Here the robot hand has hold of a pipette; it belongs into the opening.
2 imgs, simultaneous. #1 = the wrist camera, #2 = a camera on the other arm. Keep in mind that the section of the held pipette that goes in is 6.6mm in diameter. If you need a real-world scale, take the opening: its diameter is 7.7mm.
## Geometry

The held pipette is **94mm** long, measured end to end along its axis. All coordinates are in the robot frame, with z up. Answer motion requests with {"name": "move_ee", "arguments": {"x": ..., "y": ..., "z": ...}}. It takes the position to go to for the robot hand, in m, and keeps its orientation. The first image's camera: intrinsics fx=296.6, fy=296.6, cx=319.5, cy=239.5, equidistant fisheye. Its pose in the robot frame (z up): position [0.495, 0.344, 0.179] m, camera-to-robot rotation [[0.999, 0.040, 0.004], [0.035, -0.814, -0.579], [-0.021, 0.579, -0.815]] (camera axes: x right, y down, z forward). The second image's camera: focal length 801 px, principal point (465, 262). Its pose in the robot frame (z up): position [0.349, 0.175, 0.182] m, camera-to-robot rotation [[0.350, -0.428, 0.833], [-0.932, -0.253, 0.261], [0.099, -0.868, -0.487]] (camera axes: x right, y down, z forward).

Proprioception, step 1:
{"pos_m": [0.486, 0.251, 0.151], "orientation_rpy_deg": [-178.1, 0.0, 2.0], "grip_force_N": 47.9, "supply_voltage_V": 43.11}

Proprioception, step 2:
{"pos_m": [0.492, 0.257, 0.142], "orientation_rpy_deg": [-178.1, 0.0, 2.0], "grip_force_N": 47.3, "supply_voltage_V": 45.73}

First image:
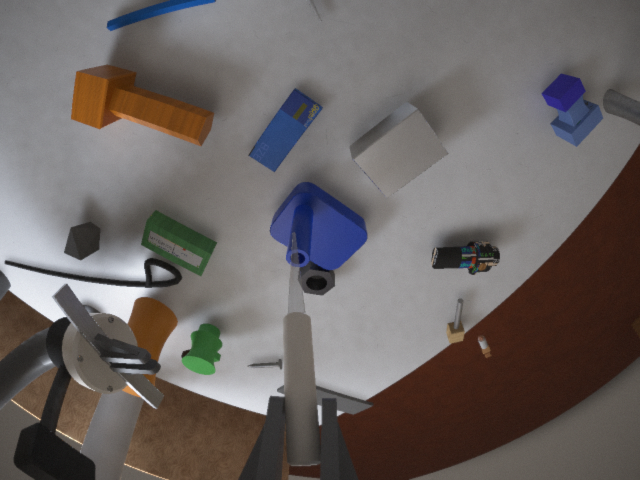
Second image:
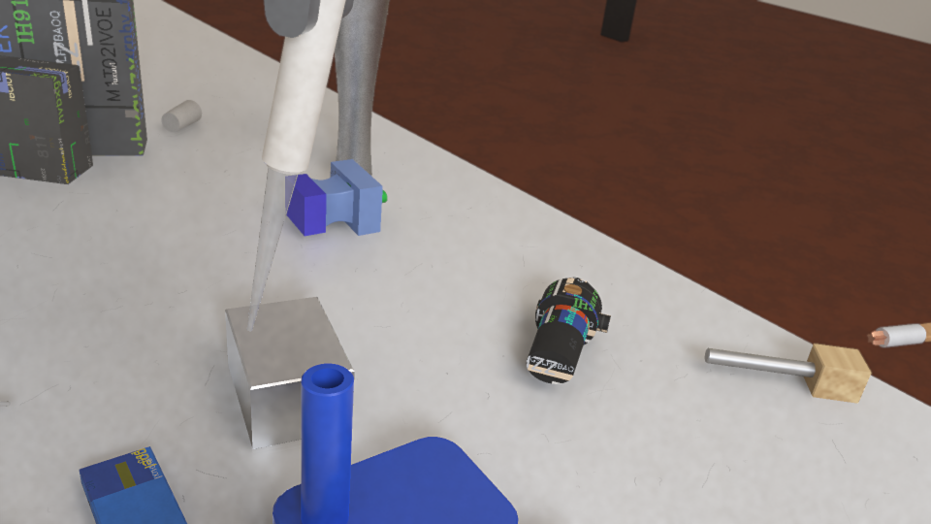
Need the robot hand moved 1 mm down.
{"name": "move_ee", "arguments": {"x": 0.492, "y": 0.257, "z": 0.141}}
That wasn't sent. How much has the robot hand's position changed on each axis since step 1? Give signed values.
[0.006, 0.006, -0.009]
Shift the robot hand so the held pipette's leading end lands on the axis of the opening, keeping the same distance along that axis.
{"name": "move_ee", "arguments": {"x": 0.493, "y": 0.236, "z": 0.142}}
